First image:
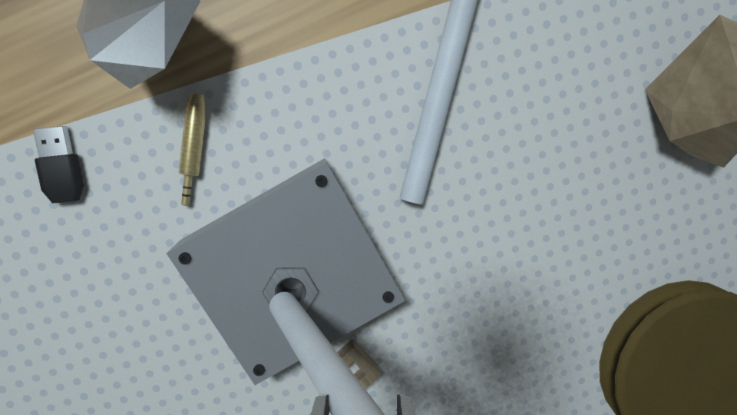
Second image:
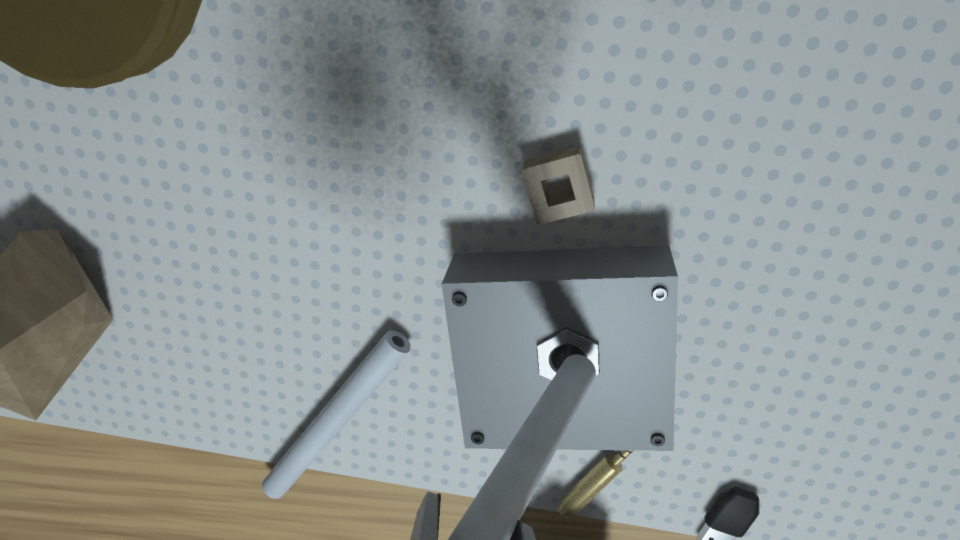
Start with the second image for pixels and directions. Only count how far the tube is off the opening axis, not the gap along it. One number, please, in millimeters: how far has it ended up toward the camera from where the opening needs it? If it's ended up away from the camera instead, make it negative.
+1.2 mm
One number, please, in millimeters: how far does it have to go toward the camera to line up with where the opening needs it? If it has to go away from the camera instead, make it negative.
-1.2 mm
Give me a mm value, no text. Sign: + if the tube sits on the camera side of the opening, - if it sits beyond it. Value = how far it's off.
1.2
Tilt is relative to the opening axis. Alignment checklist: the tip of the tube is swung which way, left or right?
right
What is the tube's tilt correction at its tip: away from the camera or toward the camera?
The tip needs 7° toward the camera.
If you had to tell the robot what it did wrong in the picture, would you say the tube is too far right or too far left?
I'd say it's too far right.
